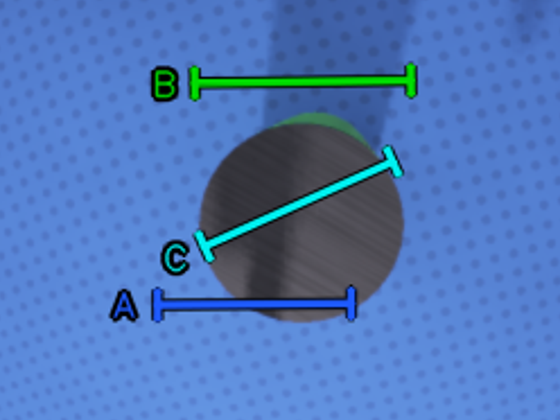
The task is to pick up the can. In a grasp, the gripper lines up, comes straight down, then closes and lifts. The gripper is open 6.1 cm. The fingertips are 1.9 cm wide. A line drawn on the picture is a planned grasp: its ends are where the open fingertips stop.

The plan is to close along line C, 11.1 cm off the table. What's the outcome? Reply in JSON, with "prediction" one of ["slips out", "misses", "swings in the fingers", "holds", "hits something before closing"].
{"prediction": "holds"}
